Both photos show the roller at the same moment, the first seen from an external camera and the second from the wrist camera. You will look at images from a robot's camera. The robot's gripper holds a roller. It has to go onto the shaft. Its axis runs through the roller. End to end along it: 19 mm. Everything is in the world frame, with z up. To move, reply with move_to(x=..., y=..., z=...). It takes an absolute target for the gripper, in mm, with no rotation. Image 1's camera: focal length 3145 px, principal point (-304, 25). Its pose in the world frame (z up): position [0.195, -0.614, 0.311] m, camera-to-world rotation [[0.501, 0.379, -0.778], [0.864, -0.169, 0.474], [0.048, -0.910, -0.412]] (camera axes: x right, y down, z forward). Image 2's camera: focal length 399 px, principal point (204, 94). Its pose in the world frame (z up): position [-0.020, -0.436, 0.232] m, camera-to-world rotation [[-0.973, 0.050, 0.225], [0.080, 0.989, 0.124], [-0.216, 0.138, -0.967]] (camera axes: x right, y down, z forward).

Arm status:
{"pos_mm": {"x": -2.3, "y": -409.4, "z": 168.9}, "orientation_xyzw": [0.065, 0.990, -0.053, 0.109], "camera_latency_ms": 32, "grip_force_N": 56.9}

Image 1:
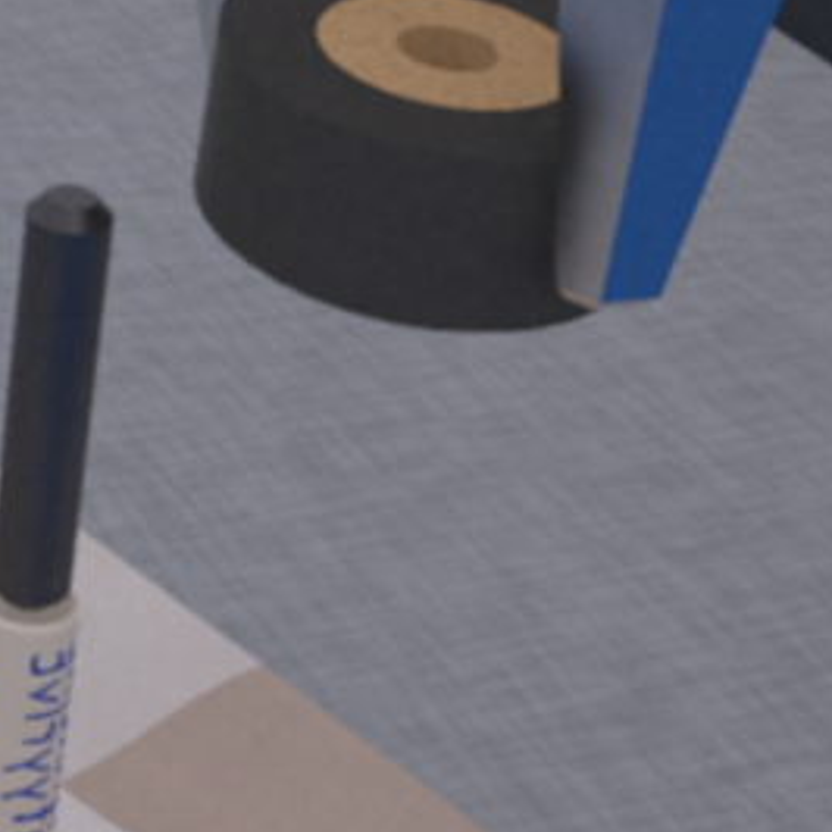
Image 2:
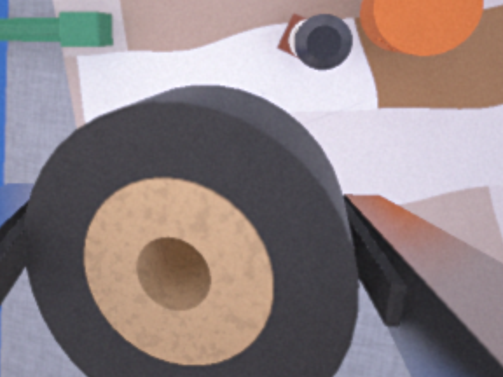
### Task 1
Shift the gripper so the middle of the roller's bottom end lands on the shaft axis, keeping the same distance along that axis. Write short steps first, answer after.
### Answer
Now at {"x": -2.3, "y": -409.4, "z": 168.9}
Move by {"x": -20.0, "y": -27.2, "z": 0.0}
x: -2.3 - 20.0 = -22.3
y: -409.4 - 27.2 = -436.6
z: 168.9 + 0.0 = 168.9
Final answer: move_to(x=-22.3, y=-436.6, z=168.9)
